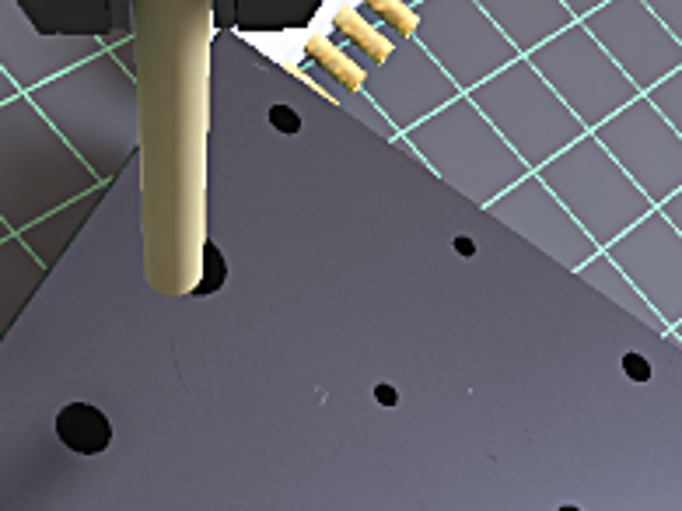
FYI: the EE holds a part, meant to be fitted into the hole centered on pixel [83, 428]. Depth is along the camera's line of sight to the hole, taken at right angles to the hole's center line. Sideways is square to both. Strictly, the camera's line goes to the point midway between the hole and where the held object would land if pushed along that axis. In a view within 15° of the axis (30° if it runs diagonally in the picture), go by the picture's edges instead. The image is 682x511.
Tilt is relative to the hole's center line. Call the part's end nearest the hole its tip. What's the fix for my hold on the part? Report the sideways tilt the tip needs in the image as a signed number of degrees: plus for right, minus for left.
-16°
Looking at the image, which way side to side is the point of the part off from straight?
Right
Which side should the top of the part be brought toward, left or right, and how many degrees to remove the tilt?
Right, 16°
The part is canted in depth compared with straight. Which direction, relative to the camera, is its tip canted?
Away from the camera
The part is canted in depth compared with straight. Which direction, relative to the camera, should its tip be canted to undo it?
Toward the camera
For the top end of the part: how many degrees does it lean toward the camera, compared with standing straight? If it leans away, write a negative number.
+12°
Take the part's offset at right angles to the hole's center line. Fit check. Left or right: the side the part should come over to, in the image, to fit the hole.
Left
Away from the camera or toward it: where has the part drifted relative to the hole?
Away from it
